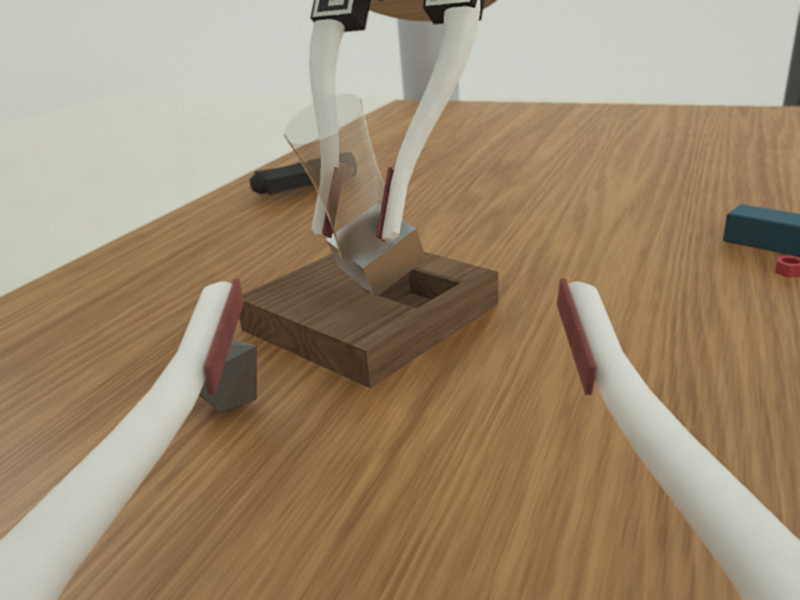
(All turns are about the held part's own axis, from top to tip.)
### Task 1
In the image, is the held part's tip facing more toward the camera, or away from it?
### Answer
away
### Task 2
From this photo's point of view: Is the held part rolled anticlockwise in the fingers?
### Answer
no
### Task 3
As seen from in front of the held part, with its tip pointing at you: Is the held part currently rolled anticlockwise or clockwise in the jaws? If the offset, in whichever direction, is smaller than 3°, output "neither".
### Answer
anticlockwise
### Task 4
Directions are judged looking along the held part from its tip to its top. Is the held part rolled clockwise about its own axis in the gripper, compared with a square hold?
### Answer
no
